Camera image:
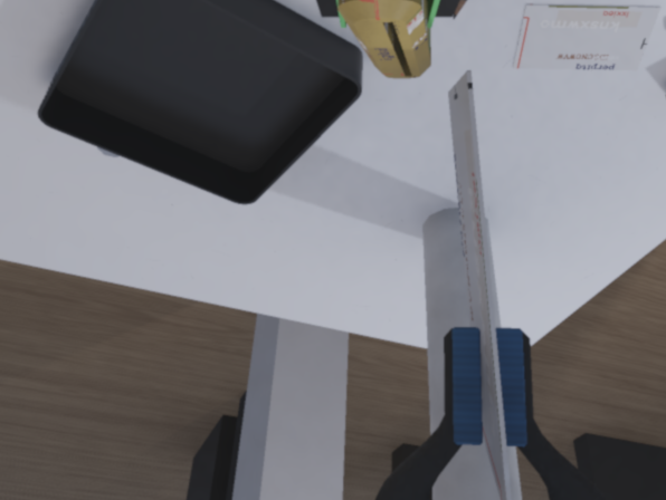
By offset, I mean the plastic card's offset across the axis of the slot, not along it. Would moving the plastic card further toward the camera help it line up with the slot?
Yes
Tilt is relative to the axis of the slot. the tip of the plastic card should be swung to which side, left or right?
right
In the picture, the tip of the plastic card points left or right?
left
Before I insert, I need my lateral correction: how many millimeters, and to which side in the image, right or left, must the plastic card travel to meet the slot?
12 mm, left
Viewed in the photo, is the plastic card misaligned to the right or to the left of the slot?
Right
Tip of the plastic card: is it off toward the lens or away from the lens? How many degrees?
Toward the lens, 3°
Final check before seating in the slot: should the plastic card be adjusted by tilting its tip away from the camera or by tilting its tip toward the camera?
It should be adjusted by tilting its tip 3° away from the camera.
